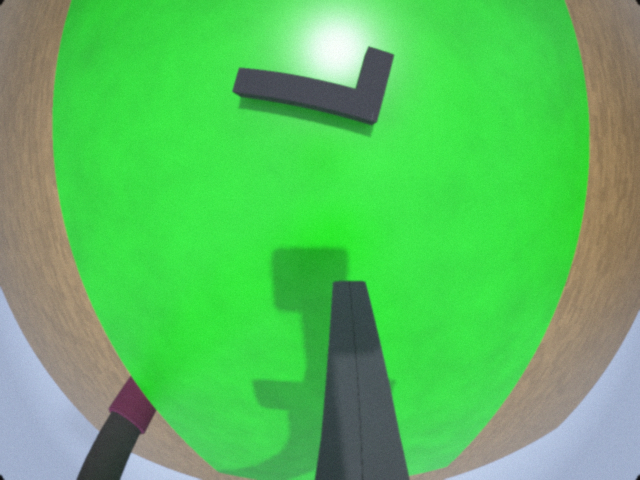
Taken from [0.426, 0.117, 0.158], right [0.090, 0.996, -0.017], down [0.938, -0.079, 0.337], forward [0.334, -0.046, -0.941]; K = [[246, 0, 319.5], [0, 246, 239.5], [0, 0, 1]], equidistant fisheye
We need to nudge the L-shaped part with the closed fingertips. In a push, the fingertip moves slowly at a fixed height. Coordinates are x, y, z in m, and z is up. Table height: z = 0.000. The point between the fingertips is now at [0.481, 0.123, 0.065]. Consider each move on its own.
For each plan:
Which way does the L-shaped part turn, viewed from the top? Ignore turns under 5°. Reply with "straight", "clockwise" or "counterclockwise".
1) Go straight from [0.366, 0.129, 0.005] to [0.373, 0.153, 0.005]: clockwise
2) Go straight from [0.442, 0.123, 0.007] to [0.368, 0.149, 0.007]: counterclockwise
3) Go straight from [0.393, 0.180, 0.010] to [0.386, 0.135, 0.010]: straight
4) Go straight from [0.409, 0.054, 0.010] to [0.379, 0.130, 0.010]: clockwise
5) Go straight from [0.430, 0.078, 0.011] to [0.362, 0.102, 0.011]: clockwise
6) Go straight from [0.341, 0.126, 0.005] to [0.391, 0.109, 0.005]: counterclockwise
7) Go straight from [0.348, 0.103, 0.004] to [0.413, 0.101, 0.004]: counterclockwise
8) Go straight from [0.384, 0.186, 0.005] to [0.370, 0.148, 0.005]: counterclockwise
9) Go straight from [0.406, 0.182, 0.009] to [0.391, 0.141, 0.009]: straight
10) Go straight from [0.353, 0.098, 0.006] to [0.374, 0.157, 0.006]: clockwise
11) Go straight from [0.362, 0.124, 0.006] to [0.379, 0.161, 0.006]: clockwise
